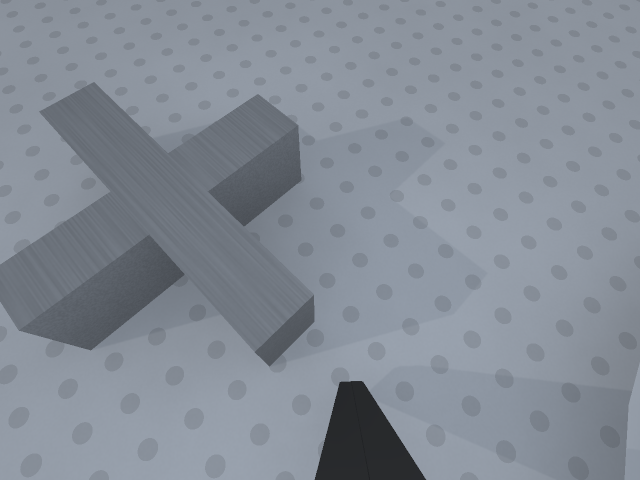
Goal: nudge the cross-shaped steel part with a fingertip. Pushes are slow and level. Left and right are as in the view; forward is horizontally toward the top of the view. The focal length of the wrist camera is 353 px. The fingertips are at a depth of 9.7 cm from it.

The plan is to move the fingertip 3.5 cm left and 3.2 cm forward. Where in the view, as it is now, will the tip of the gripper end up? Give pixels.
(235, 278)

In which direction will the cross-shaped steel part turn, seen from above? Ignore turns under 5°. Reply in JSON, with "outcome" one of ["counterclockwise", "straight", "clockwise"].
{"outcome": "straight"}
